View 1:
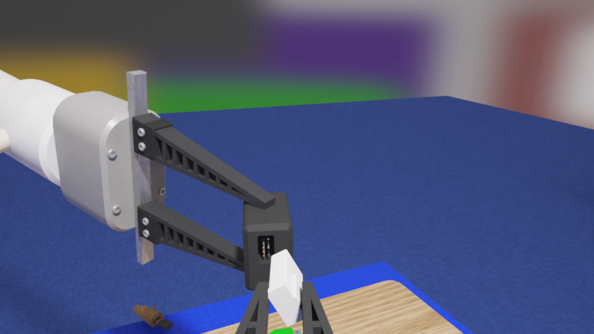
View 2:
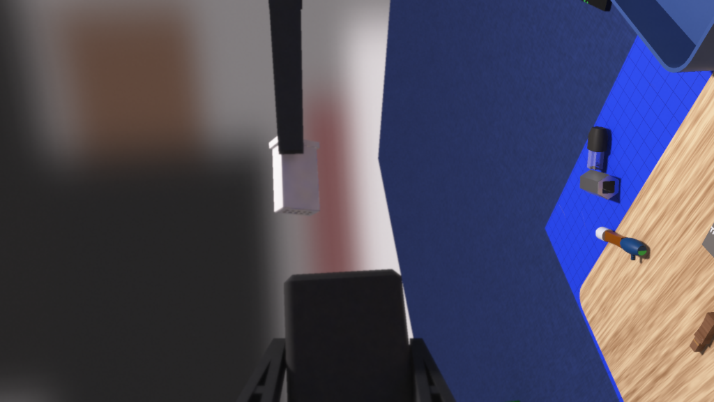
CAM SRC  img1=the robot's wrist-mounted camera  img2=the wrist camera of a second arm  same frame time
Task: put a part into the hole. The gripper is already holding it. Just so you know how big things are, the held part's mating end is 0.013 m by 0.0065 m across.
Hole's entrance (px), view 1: [266, 249]
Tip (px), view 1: [287, 265]
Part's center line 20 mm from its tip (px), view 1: [286, 299]
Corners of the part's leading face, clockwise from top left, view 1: [270, 255], [286, 248], [303, 275], [287, 282]
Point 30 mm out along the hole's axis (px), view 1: [269, 293]
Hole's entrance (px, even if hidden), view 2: [323, 278]
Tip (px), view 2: [297, 212]
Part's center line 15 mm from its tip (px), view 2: [295, 166]
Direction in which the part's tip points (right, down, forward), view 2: [0.07, 0.96, -0.27]
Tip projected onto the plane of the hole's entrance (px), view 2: [300, 285]
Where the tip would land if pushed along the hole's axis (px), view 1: [282, 235]
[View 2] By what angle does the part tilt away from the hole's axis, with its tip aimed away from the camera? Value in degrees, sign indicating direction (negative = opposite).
+5
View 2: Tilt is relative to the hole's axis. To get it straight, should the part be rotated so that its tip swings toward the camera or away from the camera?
Toward the camera
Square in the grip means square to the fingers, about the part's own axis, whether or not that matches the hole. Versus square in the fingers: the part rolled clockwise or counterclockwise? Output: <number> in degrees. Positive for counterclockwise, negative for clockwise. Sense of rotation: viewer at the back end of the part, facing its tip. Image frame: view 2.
+28
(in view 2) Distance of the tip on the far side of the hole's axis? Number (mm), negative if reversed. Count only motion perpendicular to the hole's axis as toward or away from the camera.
+7
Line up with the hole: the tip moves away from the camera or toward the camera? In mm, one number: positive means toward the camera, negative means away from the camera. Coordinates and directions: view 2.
+7
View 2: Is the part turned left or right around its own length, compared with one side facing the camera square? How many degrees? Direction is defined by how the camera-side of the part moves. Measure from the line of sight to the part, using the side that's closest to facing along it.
Right, 28 degrees
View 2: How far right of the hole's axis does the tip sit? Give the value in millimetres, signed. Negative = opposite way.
-7
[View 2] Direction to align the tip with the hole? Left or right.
Right
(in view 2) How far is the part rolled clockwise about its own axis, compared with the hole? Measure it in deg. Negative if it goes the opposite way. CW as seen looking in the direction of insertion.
-28
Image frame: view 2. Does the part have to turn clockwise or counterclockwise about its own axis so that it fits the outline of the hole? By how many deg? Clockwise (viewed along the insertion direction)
Clockwise, 28 degrees
